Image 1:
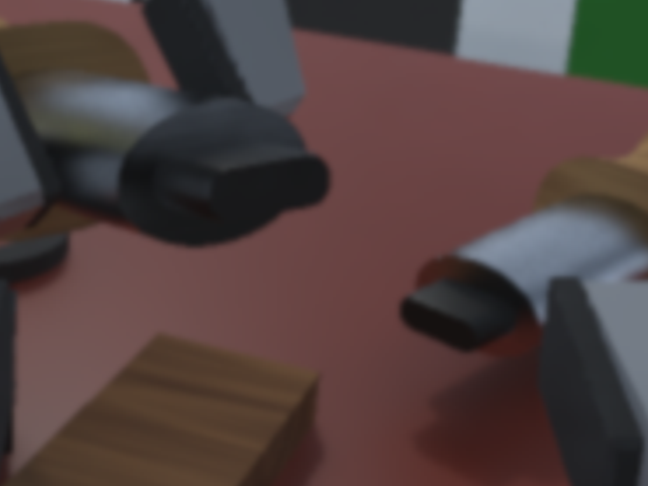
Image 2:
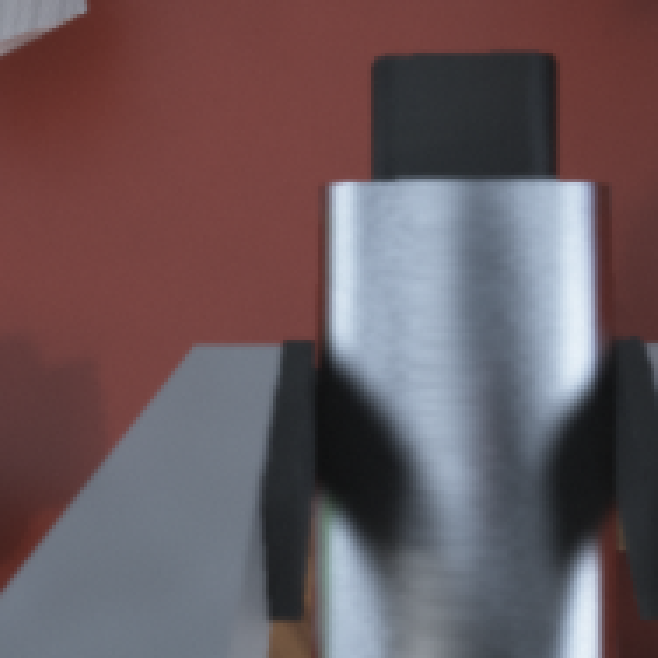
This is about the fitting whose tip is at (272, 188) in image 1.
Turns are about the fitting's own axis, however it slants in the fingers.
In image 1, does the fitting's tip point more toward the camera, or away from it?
Toward

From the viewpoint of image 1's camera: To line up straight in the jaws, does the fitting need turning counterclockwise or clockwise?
Counterclockwise
